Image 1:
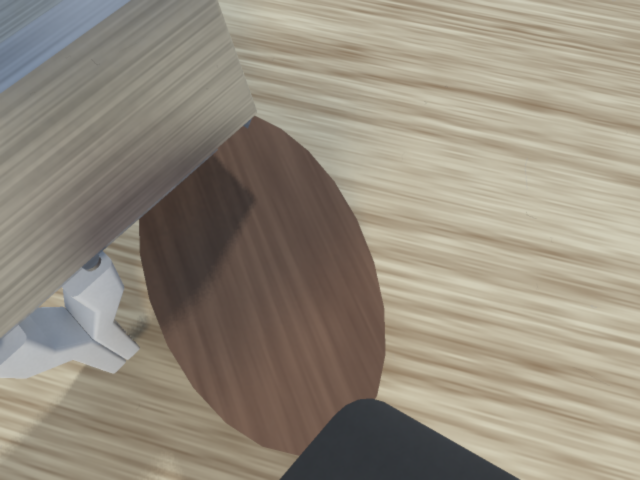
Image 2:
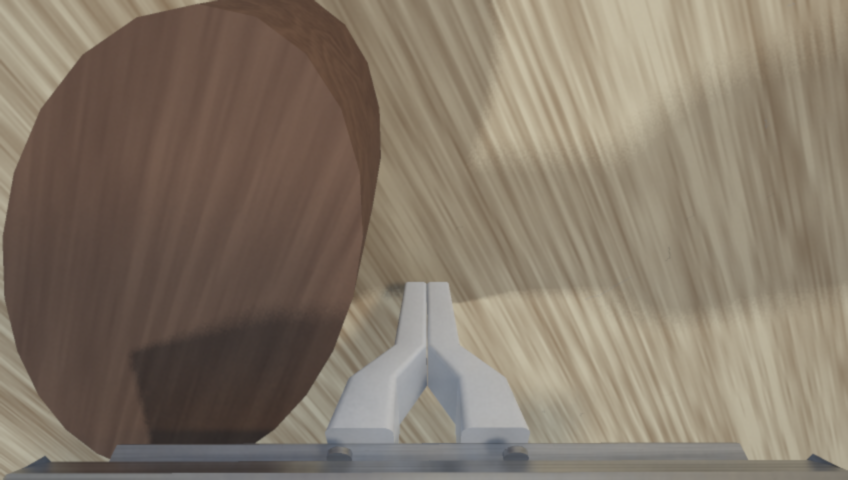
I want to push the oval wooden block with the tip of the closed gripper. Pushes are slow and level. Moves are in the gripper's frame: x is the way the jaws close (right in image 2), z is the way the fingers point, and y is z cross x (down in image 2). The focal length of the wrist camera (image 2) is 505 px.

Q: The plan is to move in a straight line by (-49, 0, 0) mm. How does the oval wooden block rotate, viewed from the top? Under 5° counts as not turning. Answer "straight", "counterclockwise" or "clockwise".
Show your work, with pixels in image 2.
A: The push goes from (426, 305) to (255, 307).
In image 2, it goes mostly left.
The center of mass is at (218, 244). Projected to the push's height, it's at (235, 221).
The push's line passes below the center of mass.
Pushing left, below the center of mass, turns it clockwise.
Answer: clockwise

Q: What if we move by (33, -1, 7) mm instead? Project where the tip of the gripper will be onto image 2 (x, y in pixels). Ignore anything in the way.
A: (539, 286)
